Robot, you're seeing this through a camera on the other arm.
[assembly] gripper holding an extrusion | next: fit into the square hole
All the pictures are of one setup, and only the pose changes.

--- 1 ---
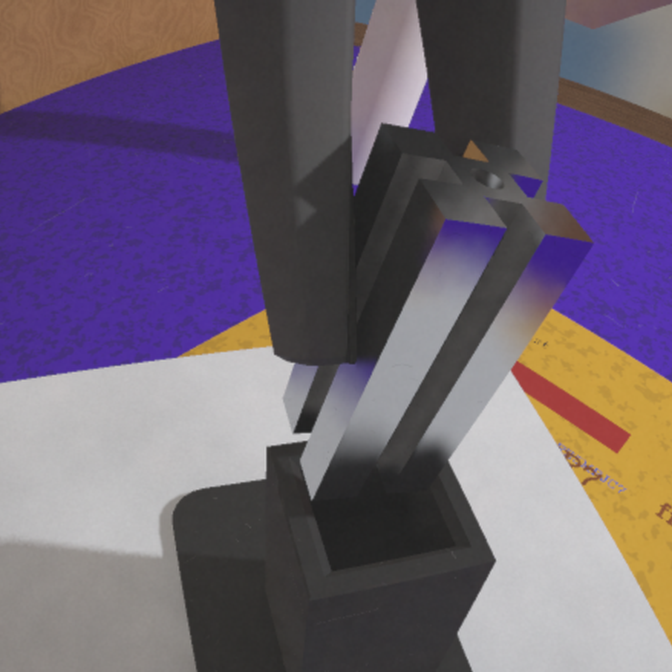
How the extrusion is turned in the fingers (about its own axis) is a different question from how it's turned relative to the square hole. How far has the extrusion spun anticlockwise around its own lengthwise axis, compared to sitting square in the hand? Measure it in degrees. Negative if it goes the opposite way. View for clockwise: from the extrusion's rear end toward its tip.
-5
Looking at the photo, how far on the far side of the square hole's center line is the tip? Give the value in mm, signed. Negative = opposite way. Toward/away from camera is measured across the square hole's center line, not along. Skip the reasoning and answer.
3.5
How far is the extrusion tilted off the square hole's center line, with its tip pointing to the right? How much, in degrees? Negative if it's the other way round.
-12
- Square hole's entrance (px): [377, 500]
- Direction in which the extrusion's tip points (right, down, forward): [-0.29, 0.60, 0.75]

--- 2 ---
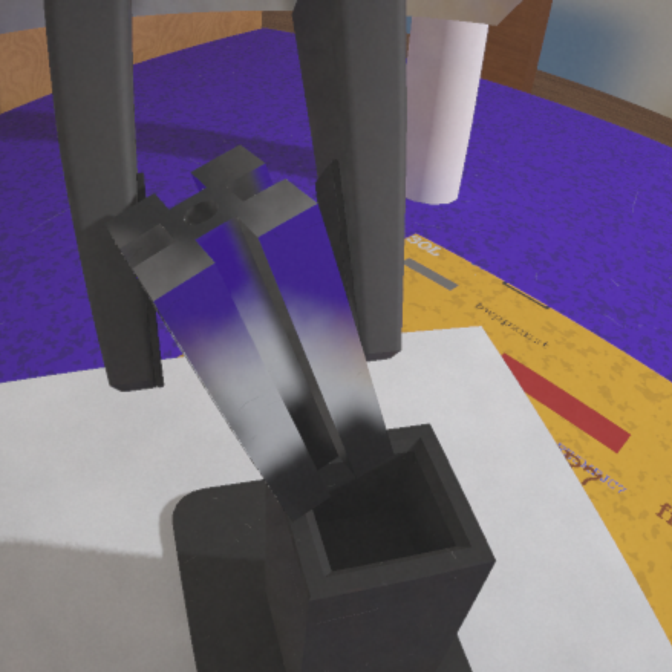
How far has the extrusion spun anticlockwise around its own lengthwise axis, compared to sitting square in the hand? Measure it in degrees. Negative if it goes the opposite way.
17
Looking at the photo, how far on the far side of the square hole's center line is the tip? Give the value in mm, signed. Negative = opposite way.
5.5
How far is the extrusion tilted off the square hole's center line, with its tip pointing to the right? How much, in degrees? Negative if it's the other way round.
17
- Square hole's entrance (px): [377, 500]
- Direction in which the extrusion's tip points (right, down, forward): [0.21, 0.54, 0.82]

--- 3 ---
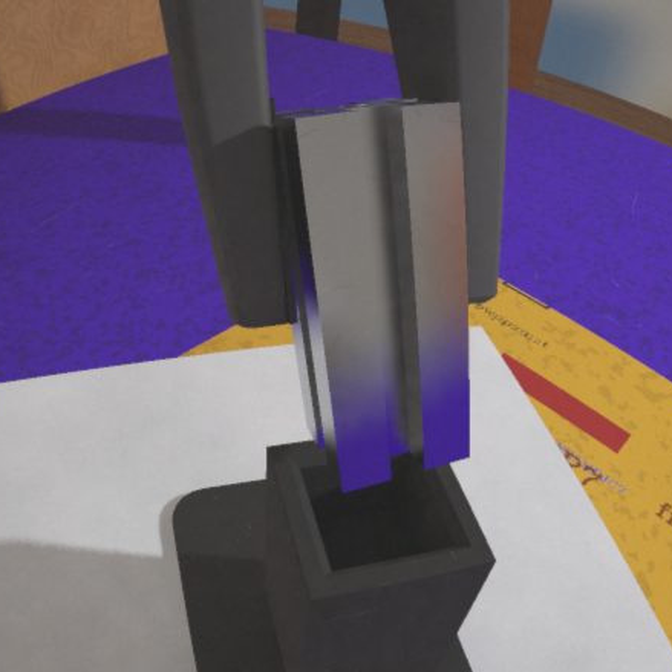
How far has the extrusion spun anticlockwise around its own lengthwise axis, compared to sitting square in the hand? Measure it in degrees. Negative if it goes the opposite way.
-1
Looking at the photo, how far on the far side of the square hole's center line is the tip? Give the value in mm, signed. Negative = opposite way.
1.6
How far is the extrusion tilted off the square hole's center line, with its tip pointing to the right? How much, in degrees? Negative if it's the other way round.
14
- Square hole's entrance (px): [377, 500]
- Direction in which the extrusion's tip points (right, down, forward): [0.10, 0.84, 0.54]

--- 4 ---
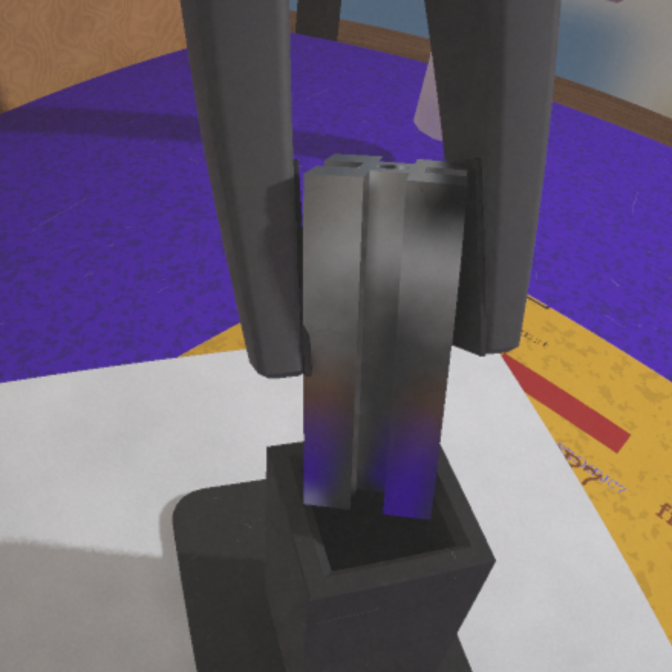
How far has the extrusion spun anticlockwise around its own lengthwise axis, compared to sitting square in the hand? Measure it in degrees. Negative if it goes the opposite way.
-27
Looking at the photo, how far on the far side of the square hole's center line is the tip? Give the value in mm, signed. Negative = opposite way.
2.3
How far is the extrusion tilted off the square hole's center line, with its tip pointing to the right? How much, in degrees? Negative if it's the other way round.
7
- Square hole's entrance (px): [377, 500]
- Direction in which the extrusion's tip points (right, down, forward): [-0.03, 0.84, 0.54]

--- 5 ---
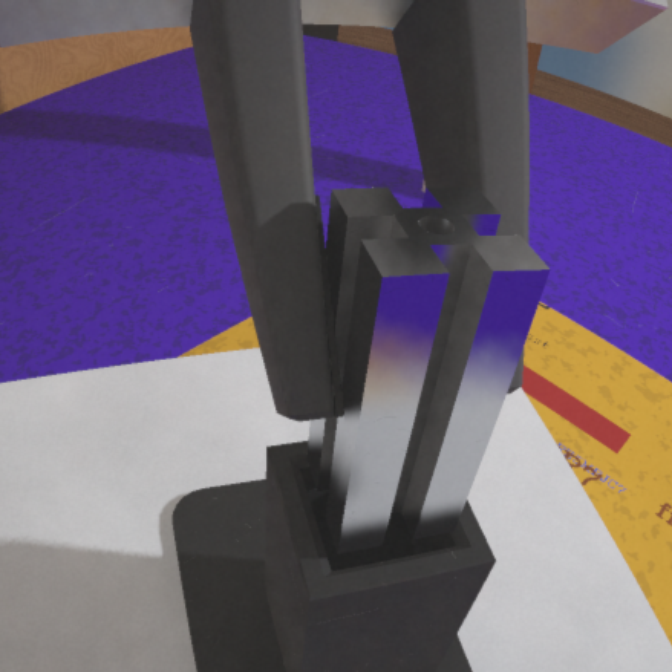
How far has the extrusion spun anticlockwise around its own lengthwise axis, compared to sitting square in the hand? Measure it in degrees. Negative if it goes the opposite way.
0
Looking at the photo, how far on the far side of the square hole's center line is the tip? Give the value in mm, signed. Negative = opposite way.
0.0
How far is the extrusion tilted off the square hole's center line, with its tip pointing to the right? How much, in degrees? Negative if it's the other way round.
0
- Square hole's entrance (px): [377, 500]
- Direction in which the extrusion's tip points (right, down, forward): [-0.10, 0.67, 0.74]

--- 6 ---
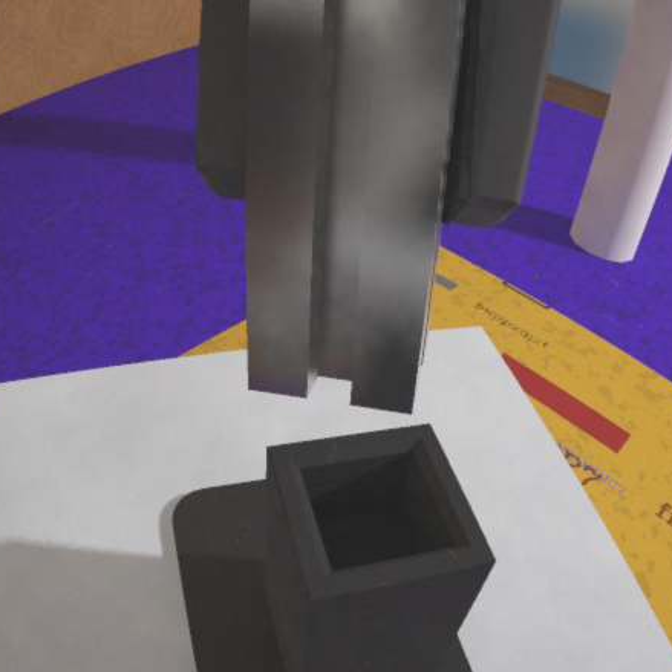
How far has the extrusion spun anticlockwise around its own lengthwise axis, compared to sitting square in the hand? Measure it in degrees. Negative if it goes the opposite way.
-9
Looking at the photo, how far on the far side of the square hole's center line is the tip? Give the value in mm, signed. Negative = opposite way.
-3.6
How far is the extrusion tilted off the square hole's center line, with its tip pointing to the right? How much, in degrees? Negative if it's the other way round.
4
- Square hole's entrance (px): [377, 500]
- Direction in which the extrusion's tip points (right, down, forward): [-0.06, 0.82, 0.57]

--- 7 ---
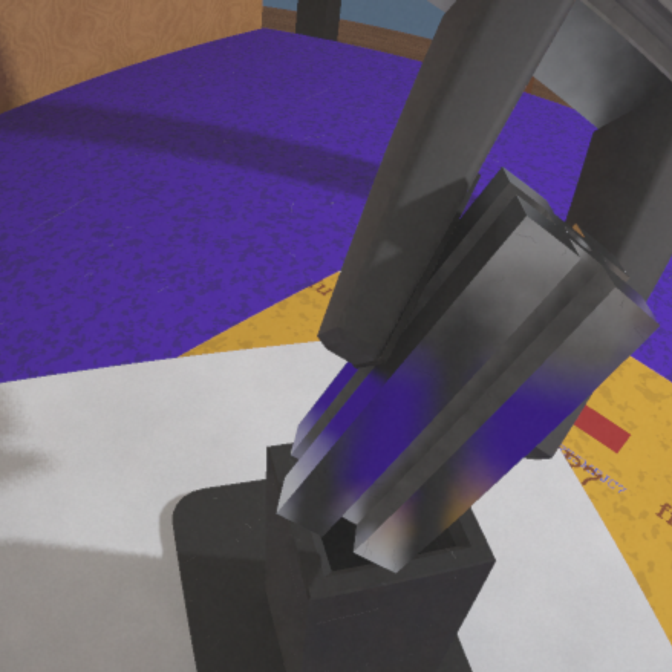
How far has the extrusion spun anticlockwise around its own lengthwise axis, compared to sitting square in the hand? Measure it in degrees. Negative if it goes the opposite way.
-1
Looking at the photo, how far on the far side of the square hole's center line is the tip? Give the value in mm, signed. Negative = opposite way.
-7.9
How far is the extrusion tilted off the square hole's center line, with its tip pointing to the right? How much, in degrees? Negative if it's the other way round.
-26
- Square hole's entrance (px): [377, 500]
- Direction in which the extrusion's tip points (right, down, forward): [-0.54, 0.63, 0.56]

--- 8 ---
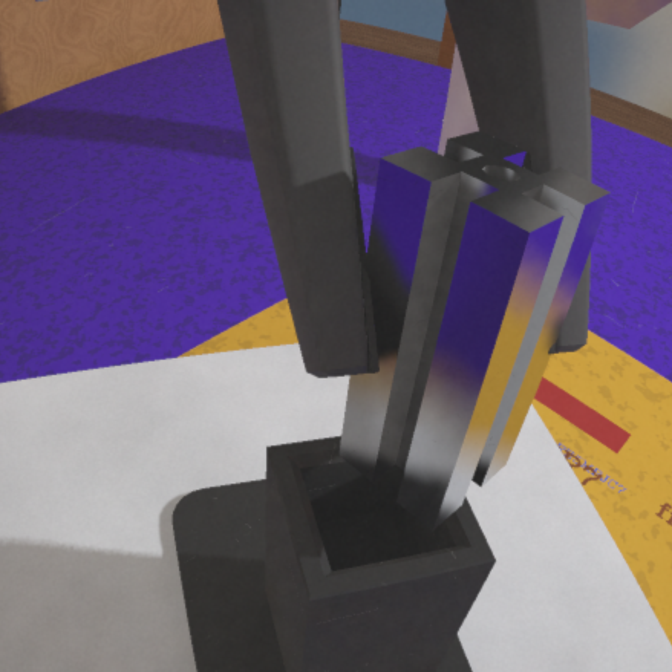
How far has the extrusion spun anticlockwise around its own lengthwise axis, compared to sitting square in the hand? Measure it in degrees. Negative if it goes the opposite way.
30
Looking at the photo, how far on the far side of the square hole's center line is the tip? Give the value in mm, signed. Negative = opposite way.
3.9
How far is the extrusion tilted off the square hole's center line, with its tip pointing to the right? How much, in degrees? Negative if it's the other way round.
0
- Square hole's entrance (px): [377, 500]
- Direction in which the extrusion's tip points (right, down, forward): [-0.10, 0.67, 0.74]
